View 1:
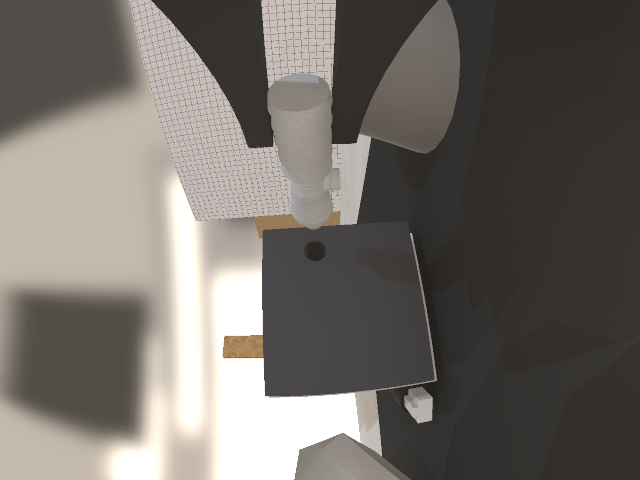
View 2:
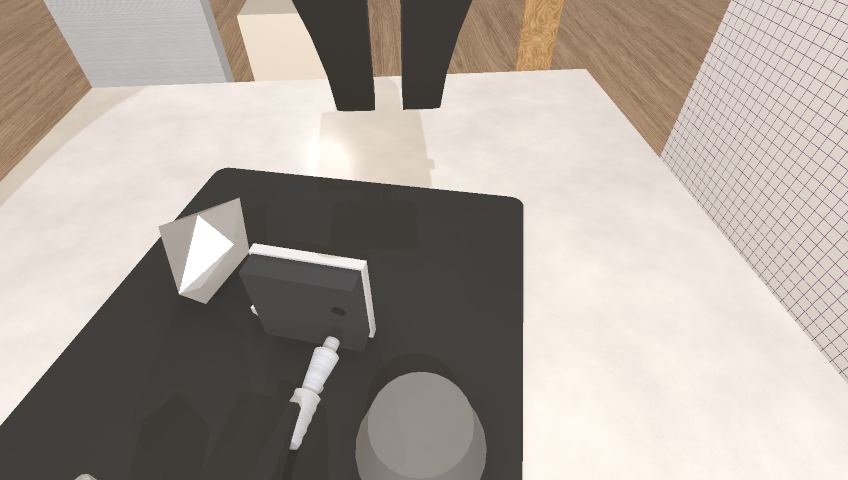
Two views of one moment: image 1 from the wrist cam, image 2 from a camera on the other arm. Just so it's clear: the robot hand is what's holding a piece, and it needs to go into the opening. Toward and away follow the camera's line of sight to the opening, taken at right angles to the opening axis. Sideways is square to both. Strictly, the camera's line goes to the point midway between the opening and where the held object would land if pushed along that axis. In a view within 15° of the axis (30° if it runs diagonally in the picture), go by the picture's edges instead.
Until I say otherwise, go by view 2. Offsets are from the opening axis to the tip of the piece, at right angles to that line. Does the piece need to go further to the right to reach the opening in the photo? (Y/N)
N

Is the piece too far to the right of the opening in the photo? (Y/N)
Y

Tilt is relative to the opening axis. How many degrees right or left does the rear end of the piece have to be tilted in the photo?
3° right.

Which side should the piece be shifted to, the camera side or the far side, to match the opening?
The far side, 1.4 mm.
